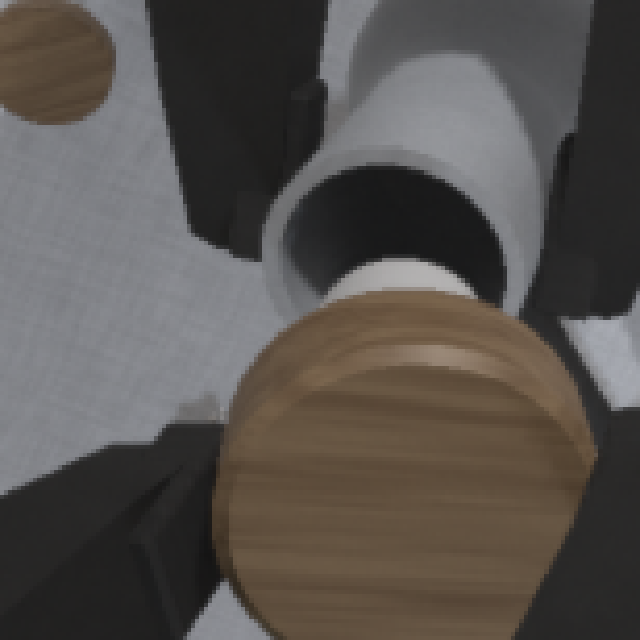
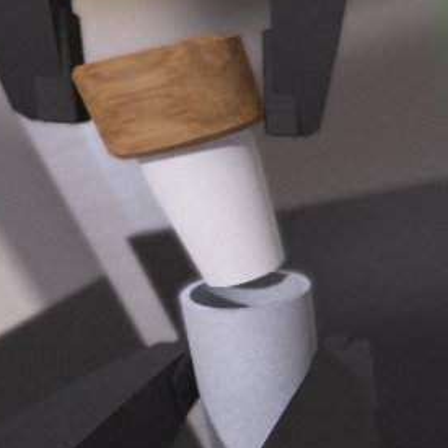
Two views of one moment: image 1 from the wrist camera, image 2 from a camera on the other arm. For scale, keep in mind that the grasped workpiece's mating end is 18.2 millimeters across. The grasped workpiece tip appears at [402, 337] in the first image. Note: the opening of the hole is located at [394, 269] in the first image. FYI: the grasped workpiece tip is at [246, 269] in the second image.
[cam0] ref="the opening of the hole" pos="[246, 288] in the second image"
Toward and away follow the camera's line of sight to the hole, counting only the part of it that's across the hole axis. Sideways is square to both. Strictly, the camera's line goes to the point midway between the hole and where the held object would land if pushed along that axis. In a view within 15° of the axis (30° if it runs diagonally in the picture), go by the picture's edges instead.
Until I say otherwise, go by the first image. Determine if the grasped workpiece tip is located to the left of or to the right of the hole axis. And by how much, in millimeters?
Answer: 3.4 mm right
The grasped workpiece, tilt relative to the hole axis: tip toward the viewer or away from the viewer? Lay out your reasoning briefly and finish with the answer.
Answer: Tip at [402, 337]
30 mm back along its center line: [414, 480]
If it were straight, that would be at [318, 492]
The difference has a component of 47.8 px toward the viewer
At about 12.62 px/mm, that's 47.8 / 12.62 = 3.8 mm
Its rear end leans asin(3.8 / 30) = 7° that way, so its tip points away from the viewer
Answer: Away
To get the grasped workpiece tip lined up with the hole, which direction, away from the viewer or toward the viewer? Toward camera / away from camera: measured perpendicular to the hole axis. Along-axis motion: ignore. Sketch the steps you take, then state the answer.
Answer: The first image: tip at [402, 337], hole at [394, 269]
The second image: tip at [246, 269], hole at [246, 288]
Let g be the gap along the axis, d the offset away from the first image's camera, and s the offset to the right in the first image
s ≈ 3.4 mm
In the first image it looks 4.8 mm out along the axis: 0.38 g + 0.92 d - 0.03 s = 4.8
In the second image it looks 3.4 mm out along the axis: 0.95 g + 0.25 d + 0.21 s = 3.4
Solving: g = 1.6 mm, d = 4.7 mm
Answer: Toward
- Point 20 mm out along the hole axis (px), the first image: [340, 356]
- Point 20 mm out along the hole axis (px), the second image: [228, 171]
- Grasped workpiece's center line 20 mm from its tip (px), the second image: [201, 159]
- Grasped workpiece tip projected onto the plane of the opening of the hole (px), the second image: [247, 278]
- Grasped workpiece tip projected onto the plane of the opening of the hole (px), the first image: [406, 330]
